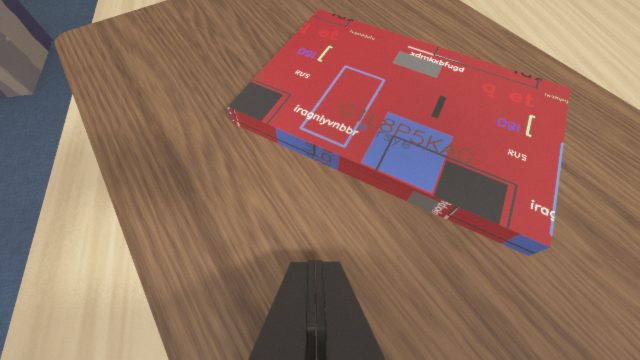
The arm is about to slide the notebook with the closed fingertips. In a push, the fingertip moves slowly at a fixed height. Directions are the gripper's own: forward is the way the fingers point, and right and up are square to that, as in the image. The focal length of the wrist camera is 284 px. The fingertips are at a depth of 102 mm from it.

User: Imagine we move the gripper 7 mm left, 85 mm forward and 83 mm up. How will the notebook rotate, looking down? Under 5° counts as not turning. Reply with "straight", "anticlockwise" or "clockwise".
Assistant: clockwise

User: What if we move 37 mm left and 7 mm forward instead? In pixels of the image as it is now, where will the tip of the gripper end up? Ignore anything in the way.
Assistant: (218, 267)

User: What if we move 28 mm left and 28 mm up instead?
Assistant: (230, 203)
